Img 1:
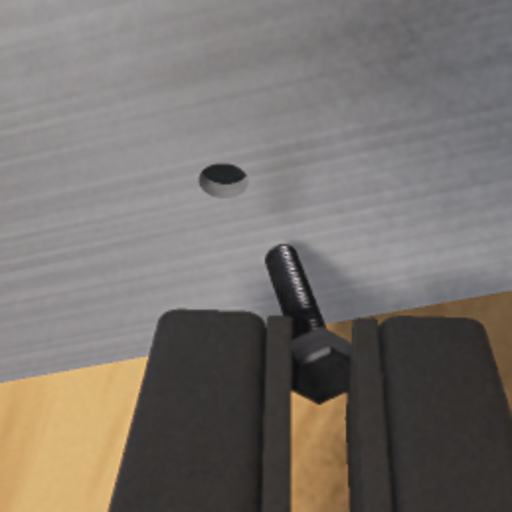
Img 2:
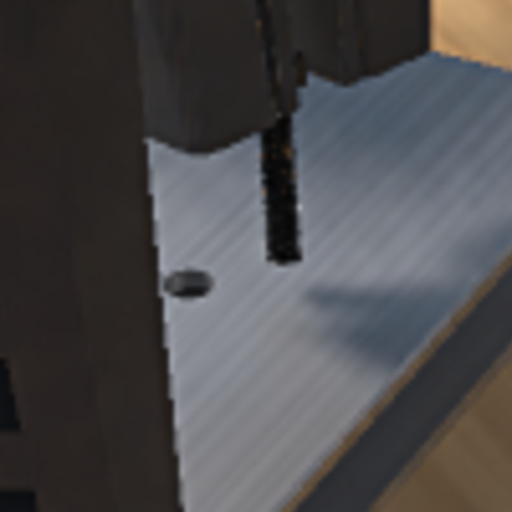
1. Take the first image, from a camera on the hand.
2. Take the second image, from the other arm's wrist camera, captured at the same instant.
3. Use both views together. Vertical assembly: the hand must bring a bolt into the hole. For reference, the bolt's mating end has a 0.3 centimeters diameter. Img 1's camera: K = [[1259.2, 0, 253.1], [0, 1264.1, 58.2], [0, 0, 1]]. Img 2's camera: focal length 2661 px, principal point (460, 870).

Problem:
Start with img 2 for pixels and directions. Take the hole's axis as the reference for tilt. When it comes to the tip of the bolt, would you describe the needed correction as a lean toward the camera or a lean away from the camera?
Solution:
Away
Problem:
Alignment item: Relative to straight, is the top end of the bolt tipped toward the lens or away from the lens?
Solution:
The top end is tipped 20° away from the lens.
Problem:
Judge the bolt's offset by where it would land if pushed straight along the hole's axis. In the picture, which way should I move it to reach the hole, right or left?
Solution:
left
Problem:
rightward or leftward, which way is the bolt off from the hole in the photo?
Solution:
rightward
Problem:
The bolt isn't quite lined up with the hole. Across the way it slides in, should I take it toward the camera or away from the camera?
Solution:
away
